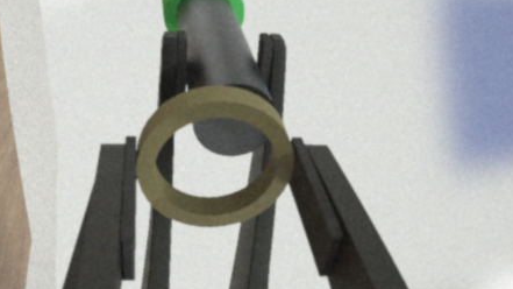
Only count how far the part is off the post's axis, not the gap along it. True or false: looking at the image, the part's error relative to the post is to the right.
False
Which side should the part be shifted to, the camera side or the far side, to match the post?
The camera side, 5.4 mm.
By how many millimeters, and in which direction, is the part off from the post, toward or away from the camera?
5.4 mm away from the camera
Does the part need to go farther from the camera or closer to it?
Closer to the camera, by 5.4 mm.
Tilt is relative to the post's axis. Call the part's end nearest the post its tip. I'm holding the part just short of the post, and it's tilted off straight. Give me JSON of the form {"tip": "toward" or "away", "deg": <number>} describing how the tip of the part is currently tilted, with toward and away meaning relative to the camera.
{"tip": "toward", "deg": 1.8}
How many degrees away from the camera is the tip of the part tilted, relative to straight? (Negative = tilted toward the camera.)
-1.8°
